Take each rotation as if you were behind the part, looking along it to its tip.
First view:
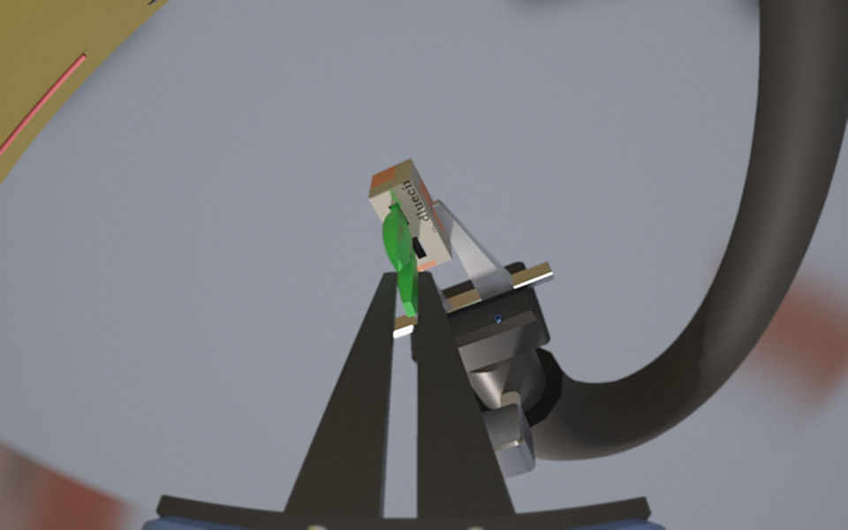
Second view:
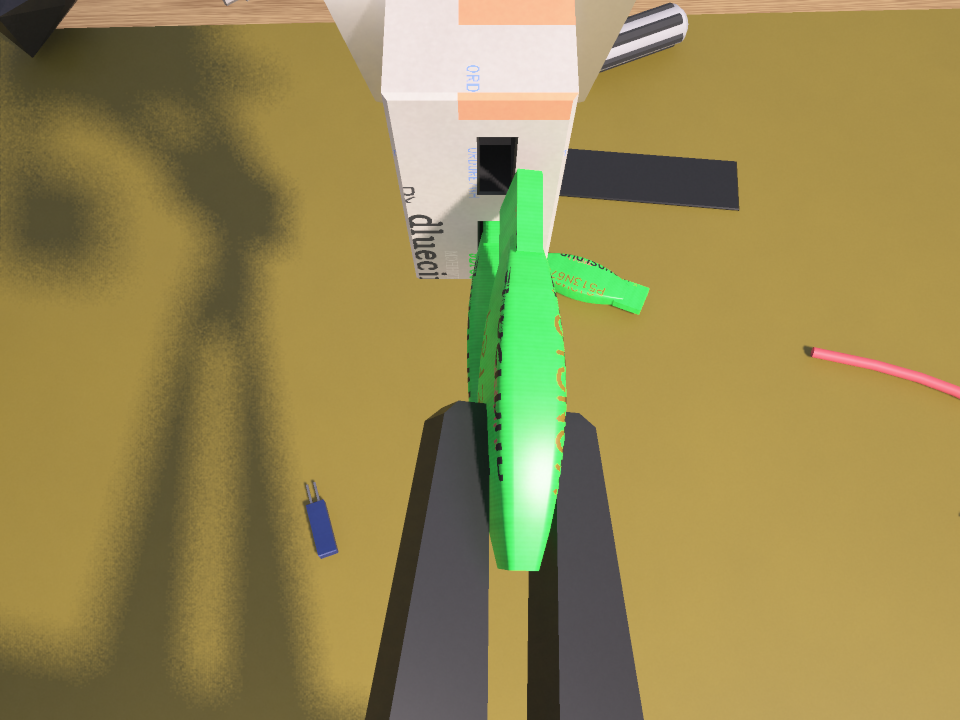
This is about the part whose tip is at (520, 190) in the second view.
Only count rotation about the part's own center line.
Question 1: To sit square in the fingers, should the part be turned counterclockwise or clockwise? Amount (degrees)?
clockwise, 15°

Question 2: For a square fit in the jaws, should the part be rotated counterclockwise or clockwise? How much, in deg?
clockwise, 15°

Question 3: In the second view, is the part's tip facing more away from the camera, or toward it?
away
